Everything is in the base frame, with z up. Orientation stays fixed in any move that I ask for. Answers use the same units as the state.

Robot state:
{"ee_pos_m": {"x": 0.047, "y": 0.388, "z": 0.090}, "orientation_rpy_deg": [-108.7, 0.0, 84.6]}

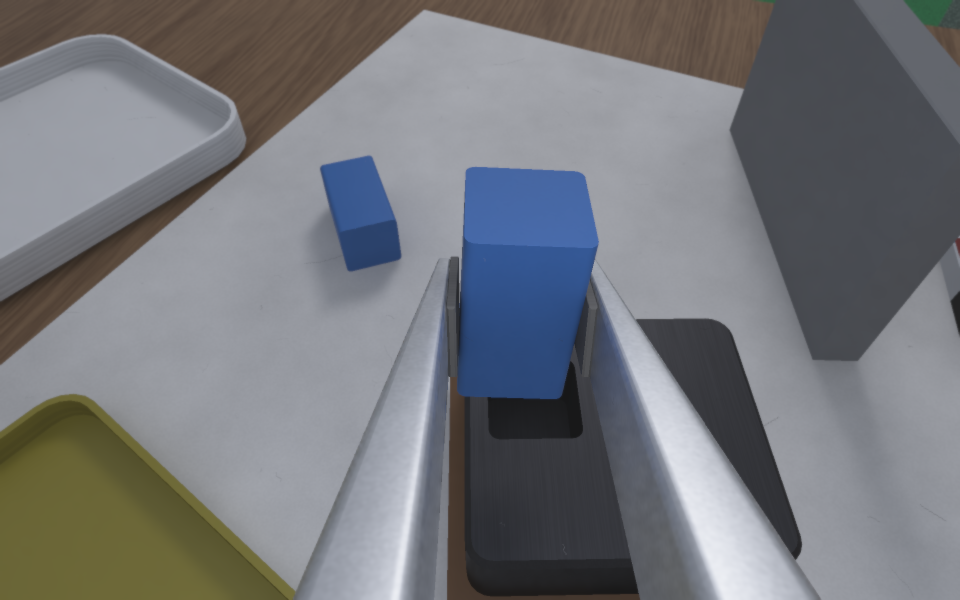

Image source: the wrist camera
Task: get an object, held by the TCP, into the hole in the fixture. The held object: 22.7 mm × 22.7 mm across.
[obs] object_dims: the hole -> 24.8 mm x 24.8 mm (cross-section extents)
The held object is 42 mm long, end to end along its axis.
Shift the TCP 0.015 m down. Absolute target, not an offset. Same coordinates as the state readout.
{"x": 0.047, "y": 0.388, "z": 0.075}

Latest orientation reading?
[-108.7, 0.0, 84.6]

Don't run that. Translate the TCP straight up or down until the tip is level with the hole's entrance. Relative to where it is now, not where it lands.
{"x": 0.000, "y": 0.000, "z": -0.031}
